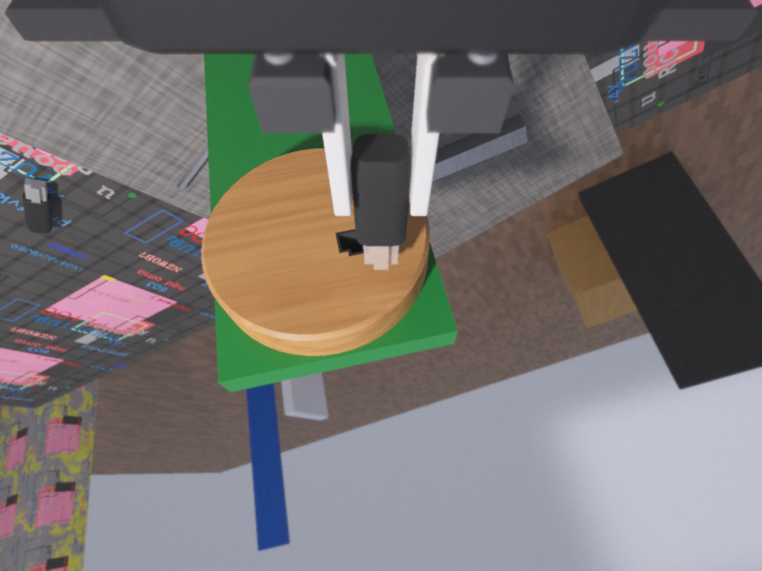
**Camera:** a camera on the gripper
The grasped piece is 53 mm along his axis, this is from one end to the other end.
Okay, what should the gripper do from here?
Tilt the grasped piece's back end 2° left, pivoting on its tip. Turn it 12° counterclockwise, as seen from its back end. Move the grasped piece 8 mm left and 13 mm away from the camera. Then guide it straight in.
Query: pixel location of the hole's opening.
[355, 239]
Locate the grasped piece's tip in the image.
[380, 256]
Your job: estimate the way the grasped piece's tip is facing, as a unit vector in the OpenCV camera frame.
[0.00, 0.47, 0.88]
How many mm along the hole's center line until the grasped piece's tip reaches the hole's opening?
6 mm
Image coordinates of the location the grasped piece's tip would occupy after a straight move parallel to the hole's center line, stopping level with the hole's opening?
[381, 265]
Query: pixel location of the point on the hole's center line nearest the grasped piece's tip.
[354, 230]
